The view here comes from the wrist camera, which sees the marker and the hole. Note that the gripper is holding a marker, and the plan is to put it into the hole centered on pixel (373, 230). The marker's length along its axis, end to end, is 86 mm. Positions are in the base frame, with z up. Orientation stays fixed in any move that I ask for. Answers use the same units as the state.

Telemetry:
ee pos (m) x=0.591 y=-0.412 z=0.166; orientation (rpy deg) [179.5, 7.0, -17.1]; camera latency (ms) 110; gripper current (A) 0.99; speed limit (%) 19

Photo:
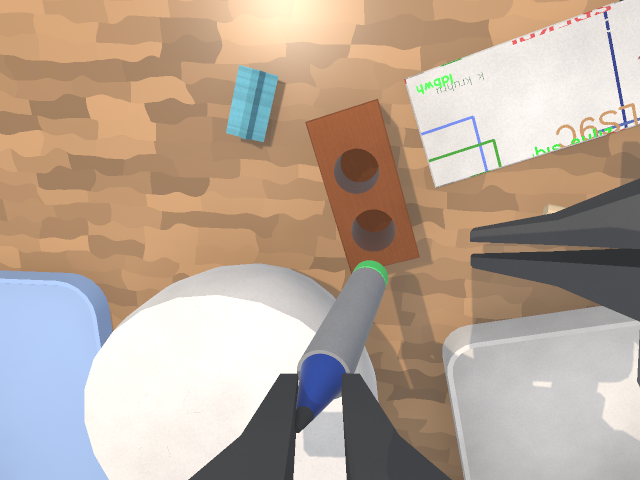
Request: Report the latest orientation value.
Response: [179.5, 7.0, -17.1]
